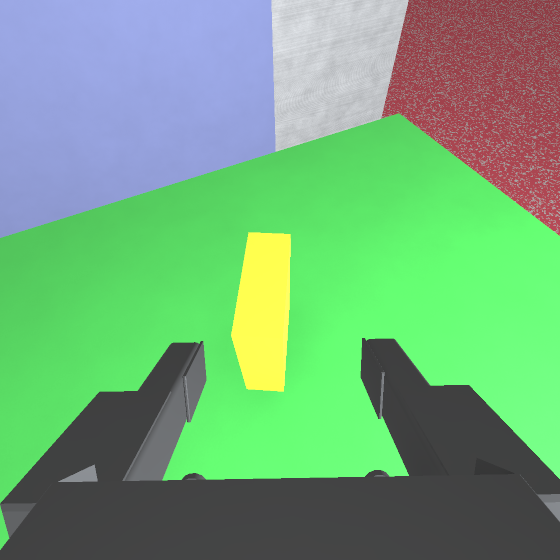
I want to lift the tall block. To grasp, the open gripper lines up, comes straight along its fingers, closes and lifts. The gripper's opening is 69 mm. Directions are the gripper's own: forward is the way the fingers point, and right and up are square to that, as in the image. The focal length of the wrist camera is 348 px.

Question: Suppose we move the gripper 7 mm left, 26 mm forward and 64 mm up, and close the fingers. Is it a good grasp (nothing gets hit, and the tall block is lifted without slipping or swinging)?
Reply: No
